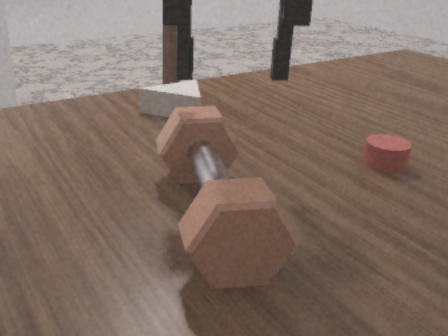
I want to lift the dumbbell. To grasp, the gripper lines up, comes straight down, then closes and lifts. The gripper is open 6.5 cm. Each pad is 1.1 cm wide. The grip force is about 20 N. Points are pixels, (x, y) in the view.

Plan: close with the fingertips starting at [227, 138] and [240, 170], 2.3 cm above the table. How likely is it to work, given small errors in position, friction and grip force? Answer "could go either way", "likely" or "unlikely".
could go either way
